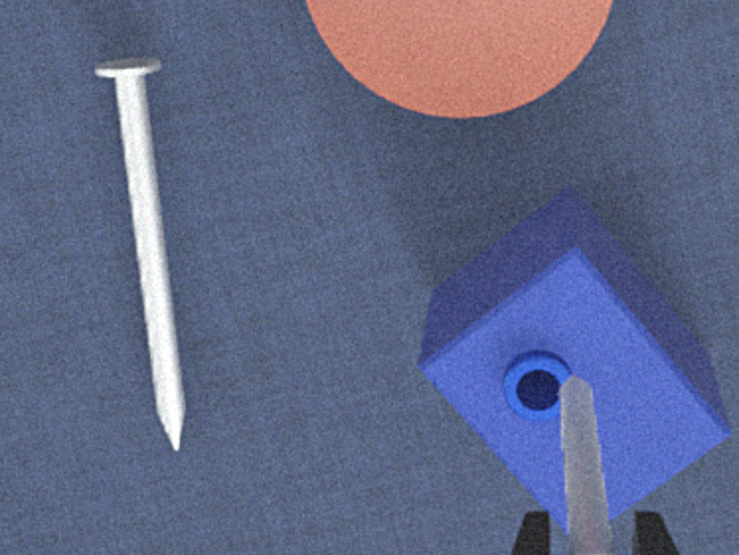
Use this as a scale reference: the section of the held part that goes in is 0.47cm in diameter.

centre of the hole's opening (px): [538, 390]
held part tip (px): [573, 376]
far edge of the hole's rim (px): [539, 411]
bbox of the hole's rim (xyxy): [515, 369, 561, 411]
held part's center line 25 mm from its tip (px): [580, 444]
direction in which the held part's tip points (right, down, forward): [0.00, -0.26, 0.97]
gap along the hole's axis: 3.2 mm
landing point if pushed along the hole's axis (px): [573, 368]
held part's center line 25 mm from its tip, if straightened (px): [579, 451]

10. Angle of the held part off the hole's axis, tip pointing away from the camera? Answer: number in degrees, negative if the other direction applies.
2

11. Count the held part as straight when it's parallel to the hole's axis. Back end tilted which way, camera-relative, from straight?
Toward the camera.

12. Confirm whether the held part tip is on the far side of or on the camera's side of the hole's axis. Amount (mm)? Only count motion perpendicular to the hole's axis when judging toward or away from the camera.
camera's side, 3.2 mm

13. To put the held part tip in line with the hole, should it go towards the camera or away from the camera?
away

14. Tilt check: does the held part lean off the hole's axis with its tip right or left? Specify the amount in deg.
0 degrees

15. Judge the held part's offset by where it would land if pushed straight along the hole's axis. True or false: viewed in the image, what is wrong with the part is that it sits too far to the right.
True

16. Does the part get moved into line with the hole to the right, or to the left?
left
